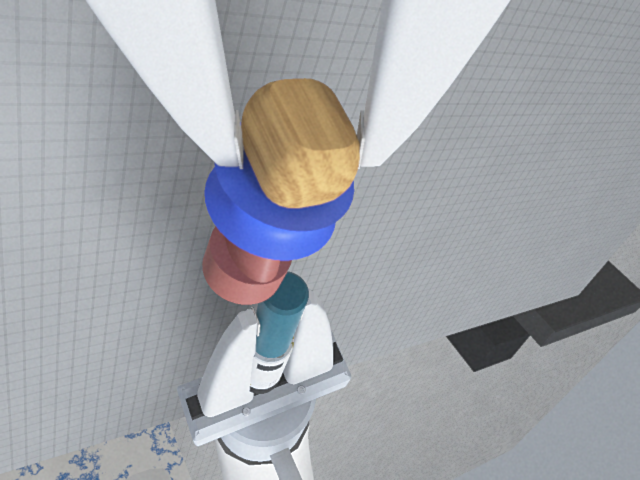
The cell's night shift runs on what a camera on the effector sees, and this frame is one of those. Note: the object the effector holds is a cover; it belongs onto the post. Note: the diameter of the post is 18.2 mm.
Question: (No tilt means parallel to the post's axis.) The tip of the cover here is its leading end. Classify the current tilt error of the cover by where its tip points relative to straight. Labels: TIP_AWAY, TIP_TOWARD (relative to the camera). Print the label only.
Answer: TIP_TOWARD
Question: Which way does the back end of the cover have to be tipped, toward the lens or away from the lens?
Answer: Toward the lens
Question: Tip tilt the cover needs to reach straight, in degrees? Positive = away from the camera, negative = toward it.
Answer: +8°
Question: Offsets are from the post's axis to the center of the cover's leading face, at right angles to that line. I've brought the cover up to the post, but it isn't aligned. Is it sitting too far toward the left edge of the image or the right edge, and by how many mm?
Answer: The left edge, 16.9 mm
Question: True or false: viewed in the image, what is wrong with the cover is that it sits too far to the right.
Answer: False
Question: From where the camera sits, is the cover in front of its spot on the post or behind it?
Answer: in front
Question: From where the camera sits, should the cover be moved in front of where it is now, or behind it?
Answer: behind
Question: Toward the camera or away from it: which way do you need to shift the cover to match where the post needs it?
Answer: Away
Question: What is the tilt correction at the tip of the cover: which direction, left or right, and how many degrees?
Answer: Right, 8°
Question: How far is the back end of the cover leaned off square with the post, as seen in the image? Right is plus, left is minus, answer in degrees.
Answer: 8°
